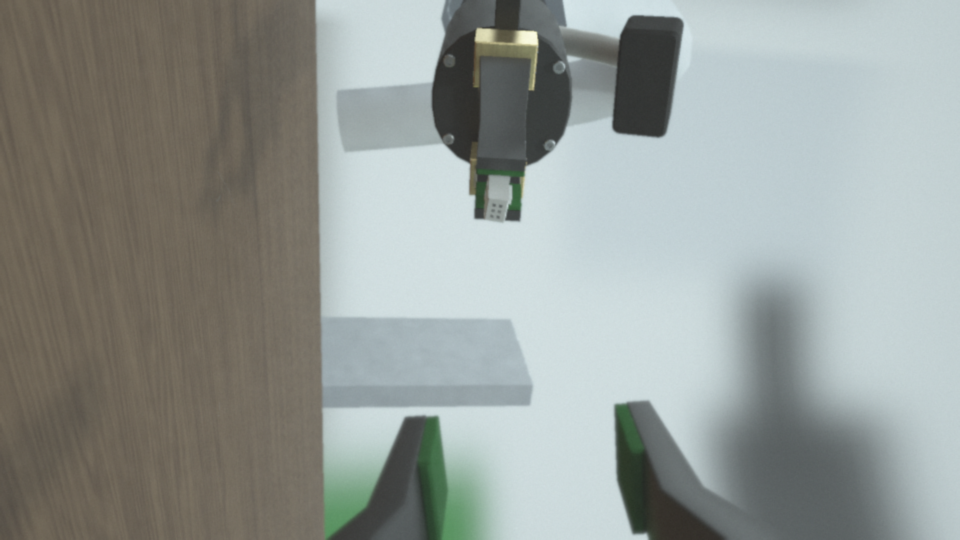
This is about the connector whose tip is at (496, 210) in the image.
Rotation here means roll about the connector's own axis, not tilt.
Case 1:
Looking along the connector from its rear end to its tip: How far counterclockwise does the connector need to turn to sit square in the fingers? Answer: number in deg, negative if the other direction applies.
-7
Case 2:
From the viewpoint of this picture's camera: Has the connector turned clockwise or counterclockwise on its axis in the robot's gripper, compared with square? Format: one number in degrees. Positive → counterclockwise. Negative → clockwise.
-7
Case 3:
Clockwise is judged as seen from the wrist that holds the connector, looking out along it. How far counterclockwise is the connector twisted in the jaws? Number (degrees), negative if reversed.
7
